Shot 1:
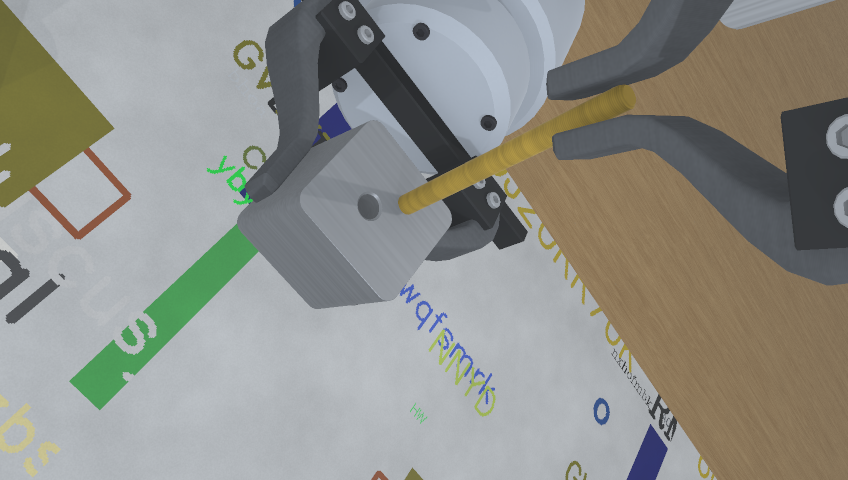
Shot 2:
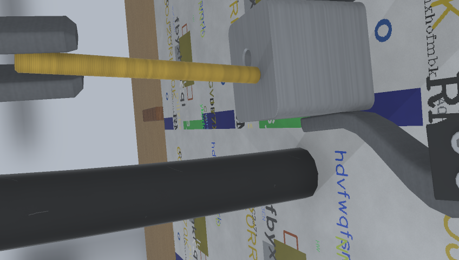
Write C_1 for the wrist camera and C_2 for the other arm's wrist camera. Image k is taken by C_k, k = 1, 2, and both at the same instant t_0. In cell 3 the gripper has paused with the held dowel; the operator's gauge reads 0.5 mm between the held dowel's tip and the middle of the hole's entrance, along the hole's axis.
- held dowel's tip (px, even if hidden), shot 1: [404, 205]
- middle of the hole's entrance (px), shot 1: [369, 206]
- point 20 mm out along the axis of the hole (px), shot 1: [424, 190]
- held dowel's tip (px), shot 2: [257, 75]
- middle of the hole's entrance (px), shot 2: [246, 59]
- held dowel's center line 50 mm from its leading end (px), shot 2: [73, 64]
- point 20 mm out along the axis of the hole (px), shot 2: [183, 60]
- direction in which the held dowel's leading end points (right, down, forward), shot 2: [0.87, -0.02, 0.50]
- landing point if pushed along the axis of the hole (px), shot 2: [258, 75]
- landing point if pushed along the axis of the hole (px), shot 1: [403, 205]
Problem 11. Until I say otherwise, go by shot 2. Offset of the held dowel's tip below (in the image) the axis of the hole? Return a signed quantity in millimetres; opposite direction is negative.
4.8
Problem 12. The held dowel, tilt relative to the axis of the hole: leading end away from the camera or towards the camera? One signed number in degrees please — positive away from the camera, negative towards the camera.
8
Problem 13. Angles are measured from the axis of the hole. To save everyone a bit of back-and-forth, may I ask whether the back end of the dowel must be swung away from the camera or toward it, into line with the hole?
Away
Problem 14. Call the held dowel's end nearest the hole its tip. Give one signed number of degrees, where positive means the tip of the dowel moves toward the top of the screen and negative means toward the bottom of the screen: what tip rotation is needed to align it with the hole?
5
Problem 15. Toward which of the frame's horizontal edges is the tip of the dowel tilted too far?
Toward the bottom edge
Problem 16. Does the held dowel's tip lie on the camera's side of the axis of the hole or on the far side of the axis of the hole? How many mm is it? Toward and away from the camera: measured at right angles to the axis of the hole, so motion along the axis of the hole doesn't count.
camera's side, 8.1 mm
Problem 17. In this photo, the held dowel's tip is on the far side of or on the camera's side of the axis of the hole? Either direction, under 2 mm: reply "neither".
camera's side
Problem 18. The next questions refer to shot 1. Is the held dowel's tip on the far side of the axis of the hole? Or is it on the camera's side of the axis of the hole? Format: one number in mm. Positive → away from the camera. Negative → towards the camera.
9.2
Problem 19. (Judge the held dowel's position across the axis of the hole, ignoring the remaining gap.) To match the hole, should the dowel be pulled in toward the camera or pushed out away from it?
Pulled in
